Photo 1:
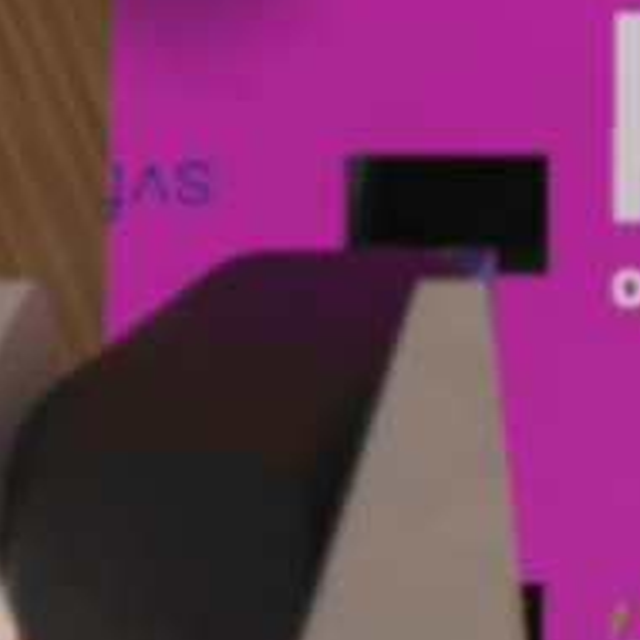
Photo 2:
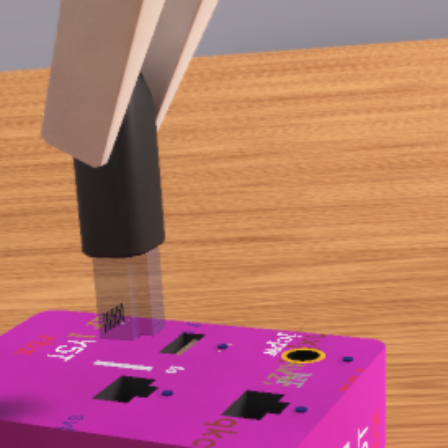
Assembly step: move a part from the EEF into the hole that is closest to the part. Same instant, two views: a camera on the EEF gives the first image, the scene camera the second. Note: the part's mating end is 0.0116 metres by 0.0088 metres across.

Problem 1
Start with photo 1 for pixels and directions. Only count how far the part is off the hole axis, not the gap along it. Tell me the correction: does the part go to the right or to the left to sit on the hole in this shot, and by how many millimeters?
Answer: To the right, 1 millimeter

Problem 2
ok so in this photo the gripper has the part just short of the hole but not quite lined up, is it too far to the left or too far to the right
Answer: too far to the left

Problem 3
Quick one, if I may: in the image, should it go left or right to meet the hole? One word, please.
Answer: right

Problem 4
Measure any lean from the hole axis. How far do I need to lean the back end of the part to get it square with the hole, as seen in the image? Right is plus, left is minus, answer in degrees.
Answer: -2°

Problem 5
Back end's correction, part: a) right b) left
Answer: b

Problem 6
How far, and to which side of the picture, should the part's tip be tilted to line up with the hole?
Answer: 2° to the right

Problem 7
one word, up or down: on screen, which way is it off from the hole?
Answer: down

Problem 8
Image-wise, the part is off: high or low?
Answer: Low

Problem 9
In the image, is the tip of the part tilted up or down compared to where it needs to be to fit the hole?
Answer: down

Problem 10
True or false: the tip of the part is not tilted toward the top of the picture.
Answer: True

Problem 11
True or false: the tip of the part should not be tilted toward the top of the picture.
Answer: False
